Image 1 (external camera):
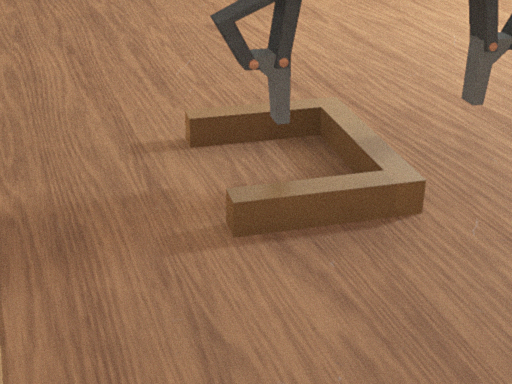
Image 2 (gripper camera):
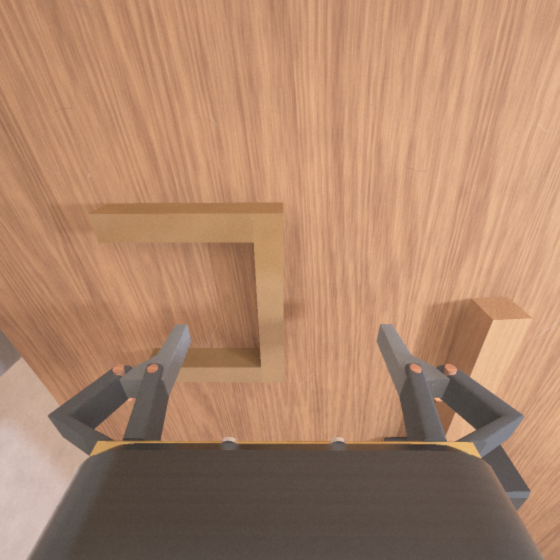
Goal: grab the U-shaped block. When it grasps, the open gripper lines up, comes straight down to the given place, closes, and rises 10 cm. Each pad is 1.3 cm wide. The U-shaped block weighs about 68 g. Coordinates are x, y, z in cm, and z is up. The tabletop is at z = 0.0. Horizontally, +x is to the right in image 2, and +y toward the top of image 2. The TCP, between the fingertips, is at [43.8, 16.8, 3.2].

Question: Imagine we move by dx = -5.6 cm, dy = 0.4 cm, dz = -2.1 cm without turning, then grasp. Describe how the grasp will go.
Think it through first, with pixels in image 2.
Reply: Open fingertips: [106, 305] and [276, 304]
Their height above the table: 1.2 cm
Way in: a finger hits the U-shaped block at [283, 302].
Answer: A finger hits the U-shaped block on the way in.
